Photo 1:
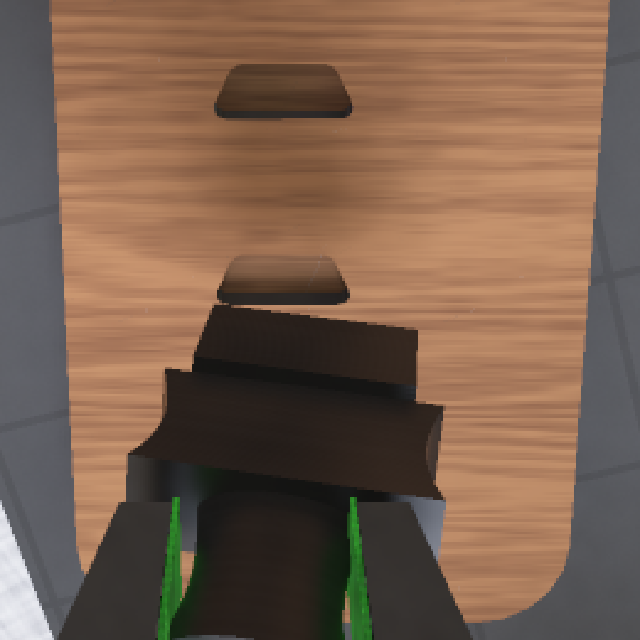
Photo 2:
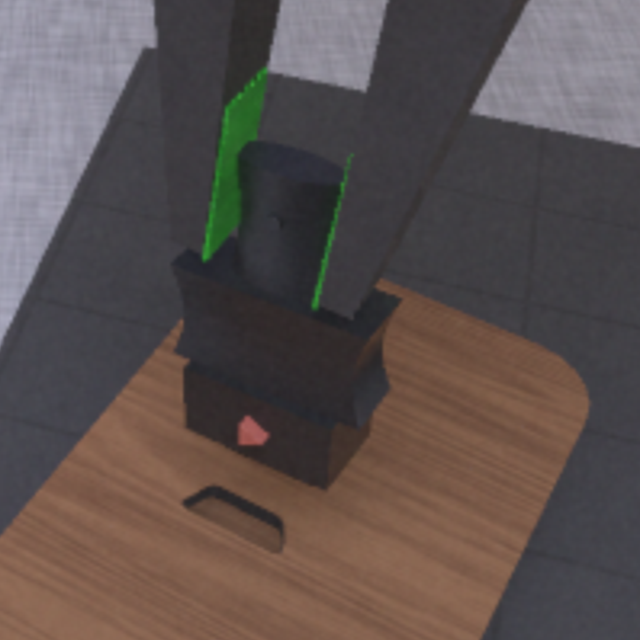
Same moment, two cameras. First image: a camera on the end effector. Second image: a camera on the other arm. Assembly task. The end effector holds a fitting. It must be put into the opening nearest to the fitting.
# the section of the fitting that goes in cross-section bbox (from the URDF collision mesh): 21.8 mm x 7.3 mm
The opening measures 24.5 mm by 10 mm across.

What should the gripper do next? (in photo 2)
Swing the fitting's rear end 7.5° right and 2.4° toward the camera, pivoting on its tip. Twist it 4.1° counterclockwise, as seen from its rear end. Move the fitting 4.6 mm left and 1.5 mm away from the camera. Then slide it straight in.

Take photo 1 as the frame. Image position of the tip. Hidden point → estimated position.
[314, 345]

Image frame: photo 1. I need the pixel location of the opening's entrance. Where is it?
[282, 279]

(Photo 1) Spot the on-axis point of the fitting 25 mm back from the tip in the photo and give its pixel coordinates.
[298, 430]

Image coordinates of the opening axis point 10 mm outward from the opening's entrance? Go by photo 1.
[283, 304]

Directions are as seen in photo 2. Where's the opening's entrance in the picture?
[238, 515]

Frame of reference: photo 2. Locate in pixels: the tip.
[275, 455]

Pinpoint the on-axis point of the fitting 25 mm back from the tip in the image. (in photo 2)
[279, 366]

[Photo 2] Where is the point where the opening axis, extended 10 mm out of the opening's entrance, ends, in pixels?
[244, 488]

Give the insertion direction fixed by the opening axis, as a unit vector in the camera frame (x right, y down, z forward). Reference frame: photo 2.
[-0.04, 0.66, 0.75]

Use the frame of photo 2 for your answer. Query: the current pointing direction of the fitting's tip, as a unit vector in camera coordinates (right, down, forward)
[0.07, 0.72, 0.69]

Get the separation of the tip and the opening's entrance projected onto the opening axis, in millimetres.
24.4

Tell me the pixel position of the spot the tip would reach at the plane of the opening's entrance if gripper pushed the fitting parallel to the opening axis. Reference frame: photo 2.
[257, 526]

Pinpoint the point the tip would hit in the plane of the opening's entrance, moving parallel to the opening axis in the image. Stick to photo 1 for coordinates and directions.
[309, 280]
